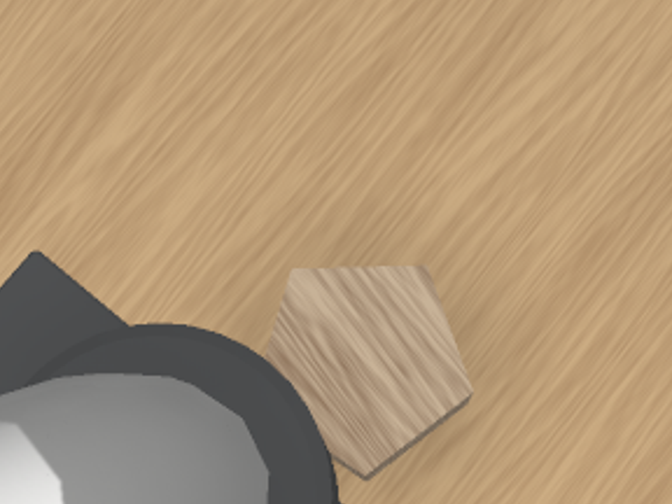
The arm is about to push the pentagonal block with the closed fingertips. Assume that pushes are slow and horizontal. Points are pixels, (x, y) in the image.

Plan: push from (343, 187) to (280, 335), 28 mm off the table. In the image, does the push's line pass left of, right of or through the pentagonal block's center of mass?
Left of it

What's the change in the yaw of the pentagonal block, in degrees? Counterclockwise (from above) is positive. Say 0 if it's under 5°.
40
